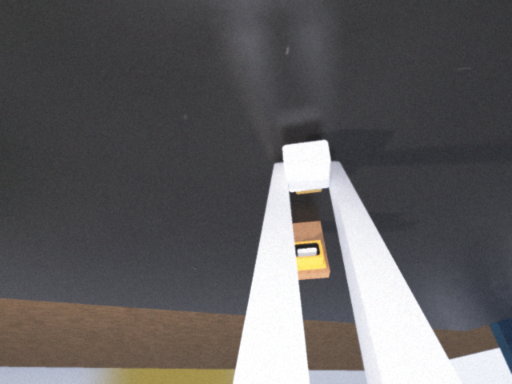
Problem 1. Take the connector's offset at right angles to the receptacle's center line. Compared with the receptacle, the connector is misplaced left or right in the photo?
Left

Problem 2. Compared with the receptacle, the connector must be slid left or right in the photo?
Right

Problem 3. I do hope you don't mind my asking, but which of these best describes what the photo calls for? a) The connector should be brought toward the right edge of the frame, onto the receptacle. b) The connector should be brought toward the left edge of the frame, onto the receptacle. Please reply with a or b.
a

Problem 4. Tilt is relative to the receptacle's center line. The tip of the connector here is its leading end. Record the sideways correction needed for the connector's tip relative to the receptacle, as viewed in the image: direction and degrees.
Left, 3.5°

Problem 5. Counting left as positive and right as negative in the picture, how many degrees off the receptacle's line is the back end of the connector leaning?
3.5°

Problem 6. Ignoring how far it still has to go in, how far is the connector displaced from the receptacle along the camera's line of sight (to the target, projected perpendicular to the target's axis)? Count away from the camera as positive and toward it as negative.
+19.4 mm

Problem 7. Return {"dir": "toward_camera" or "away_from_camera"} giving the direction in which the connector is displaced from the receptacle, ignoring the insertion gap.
{"dir": "away_from_camera"}

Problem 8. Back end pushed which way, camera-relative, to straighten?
Away from the camera.

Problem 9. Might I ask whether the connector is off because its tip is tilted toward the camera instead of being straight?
No
